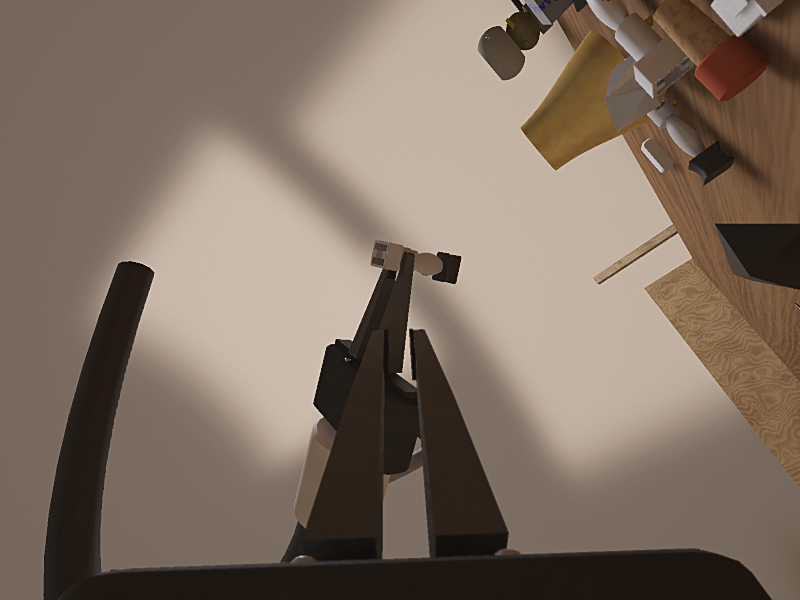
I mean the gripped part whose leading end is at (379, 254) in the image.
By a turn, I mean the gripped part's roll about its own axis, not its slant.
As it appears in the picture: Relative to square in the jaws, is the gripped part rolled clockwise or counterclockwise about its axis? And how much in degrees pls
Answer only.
Counterclockwise, 5°

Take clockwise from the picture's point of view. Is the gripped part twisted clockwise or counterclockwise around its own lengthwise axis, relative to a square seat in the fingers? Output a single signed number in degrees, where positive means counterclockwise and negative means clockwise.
+5

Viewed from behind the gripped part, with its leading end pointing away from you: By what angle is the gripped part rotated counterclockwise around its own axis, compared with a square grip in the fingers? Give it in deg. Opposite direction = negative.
-5
